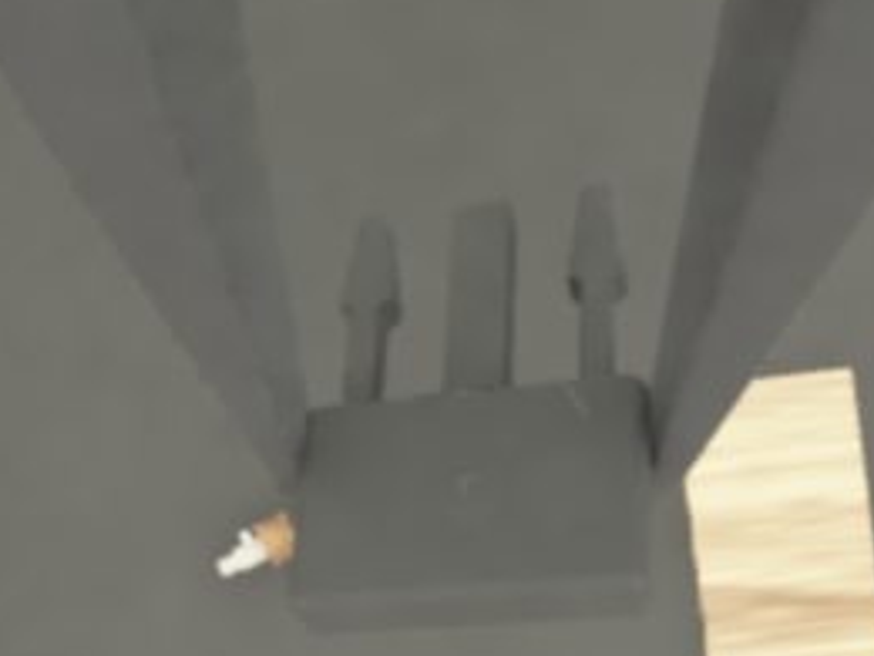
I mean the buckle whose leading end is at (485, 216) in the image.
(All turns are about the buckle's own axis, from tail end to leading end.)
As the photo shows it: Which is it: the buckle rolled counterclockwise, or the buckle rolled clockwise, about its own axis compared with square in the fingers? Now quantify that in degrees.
12° counterclockwise
